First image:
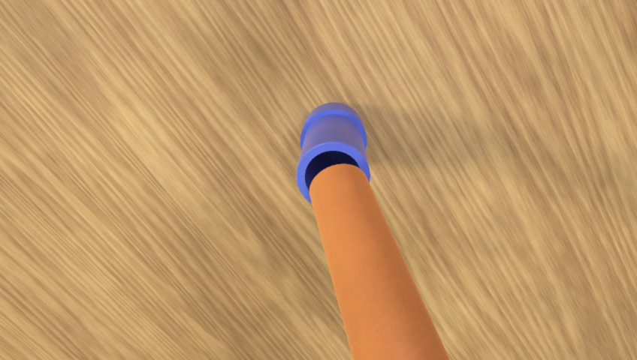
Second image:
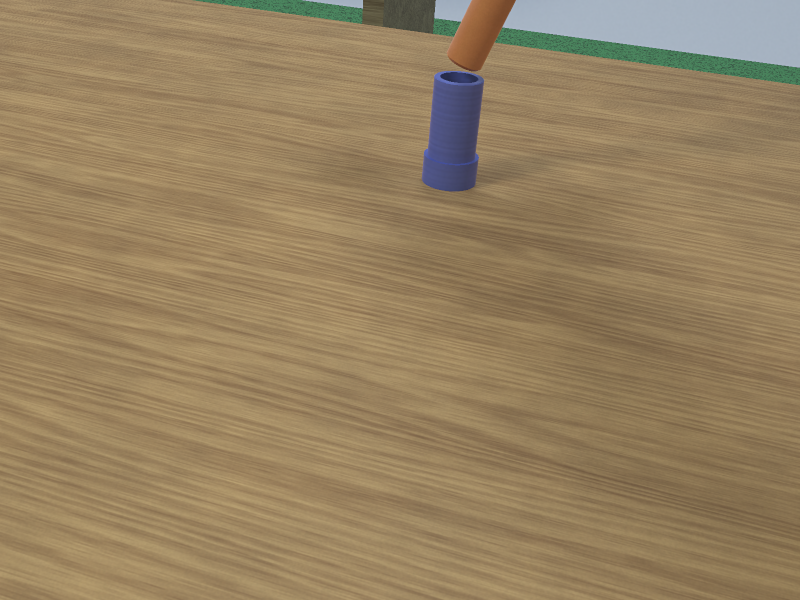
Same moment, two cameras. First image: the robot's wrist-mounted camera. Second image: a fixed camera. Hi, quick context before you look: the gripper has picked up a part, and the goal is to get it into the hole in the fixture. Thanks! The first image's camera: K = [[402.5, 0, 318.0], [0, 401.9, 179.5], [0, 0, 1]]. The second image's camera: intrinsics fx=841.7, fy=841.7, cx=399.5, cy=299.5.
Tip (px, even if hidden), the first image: x=337, y=185
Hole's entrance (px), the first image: x=333, y=177
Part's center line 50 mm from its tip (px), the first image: x=382, y=311
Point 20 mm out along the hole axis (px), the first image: x=332, y=201
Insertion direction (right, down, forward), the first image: [0.04, -0.38, 0.92]
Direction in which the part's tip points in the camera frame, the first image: [-0.18, -0.61, 0.77]
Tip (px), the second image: x=462, y=63
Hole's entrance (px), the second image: x=459, y=77
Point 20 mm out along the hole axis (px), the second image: x=463, y=39
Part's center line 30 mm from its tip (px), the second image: x=488, y=10
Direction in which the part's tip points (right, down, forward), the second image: [-0.40, 0.75, 0.52]
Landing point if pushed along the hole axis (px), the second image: x=461, y=77
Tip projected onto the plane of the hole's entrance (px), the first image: x=337, y=177
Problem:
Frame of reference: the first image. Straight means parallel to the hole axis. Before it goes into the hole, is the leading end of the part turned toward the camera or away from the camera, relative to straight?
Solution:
toward
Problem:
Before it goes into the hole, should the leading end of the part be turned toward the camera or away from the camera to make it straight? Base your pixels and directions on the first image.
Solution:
away
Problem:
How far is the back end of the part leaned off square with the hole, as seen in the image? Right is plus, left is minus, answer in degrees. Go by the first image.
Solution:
12°
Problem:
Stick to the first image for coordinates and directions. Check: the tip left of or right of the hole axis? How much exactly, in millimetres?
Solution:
Right, 1.6 mm
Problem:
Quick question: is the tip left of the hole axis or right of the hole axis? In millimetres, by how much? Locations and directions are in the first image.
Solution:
Right, 1.6 mm
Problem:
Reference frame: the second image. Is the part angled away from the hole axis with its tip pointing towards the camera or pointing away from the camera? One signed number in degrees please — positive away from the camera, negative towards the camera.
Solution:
3
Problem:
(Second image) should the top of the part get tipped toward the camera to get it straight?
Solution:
no
